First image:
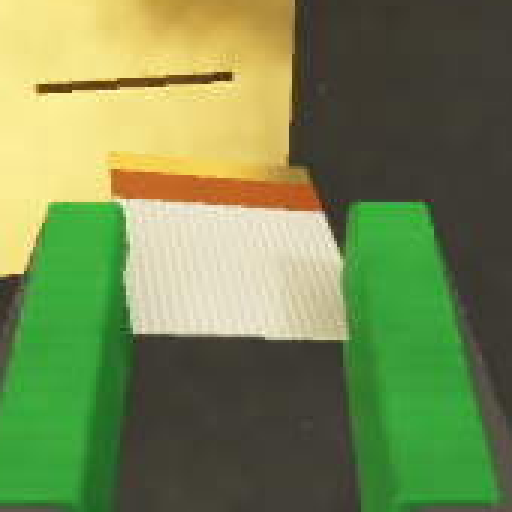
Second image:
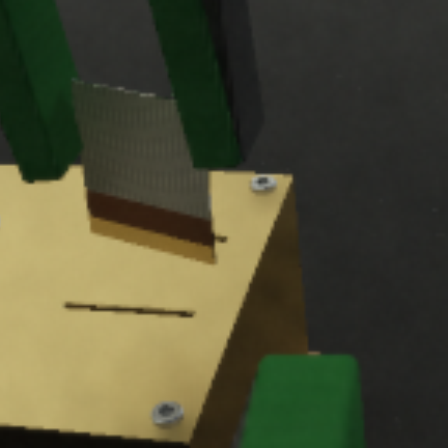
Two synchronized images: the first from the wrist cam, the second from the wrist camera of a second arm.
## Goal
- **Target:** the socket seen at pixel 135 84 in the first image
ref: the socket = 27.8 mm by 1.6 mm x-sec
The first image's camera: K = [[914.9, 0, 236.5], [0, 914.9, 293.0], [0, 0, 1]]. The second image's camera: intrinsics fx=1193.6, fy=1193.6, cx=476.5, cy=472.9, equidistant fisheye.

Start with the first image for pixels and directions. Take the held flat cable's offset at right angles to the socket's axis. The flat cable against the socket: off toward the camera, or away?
away
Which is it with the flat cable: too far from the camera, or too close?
Too far from the camera, 2.7 mm.
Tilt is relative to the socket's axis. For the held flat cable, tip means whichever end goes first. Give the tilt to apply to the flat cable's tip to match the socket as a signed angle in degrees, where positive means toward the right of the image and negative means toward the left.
+3.1°
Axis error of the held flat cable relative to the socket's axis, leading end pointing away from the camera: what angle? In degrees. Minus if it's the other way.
0.3
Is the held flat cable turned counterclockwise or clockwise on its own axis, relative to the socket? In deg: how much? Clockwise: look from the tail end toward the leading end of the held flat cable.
Clockwise, 12.6°
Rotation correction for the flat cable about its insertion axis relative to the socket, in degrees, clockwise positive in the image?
-12.6
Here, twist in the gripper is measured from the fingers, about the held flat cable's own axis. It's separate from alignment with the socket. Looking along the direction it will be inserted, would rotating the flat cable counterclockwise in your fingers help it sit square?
Yes
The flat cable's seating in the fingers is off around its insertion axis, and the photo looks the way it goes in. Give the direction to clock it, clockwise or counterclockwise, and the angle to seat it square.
counterclockwise, 12.6°
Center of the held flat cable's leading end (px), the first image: (209, 161)
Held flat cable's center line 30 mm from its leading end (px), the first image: (252, 316)
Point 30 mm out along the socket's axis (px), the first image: (146, 212)
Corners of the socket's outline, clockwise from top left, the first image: (36, 86), (231, 73), (231, 83), (38, 95)
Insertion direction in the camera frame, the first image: [-0.12, -0.67, 0.73]
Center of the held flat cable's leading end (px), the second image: (152, 247)
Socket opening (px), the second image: (126, 309)
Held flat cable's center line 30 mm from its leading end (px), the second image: (137, 108)
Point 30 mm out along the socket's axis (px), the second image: (100, 183)
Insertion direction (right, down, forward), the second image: [-0.03, 0.67, 0.74]
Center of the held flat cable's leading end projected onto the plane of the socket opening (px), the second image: (165, 319)
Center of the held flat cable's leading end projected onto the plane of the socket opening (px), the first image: (197, 93)
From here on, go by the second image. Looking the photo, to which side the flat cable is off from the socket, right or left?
Right
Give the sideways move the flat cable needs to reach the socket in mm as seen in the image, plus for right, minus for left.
-7.1 mm
